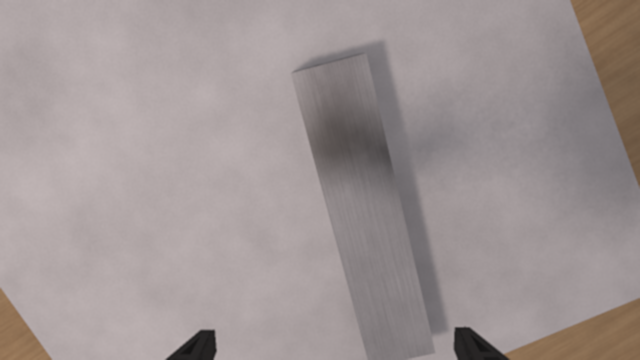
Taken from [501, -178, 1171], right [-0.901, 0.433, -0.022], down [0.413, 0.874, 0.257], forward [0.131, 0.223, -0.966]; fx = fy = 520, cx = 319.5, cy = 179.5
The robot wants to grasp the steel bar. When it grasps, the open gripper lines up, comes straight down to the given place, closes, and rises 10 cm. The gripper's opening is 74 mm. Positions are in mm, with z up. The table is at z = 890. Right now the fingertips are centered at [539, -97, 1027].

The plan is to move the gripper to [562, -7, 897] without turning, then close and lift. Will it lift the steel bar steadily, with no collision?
No.

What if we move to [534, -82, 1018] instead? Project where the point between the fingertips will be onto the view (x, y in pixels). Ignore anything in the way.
[364, 355]
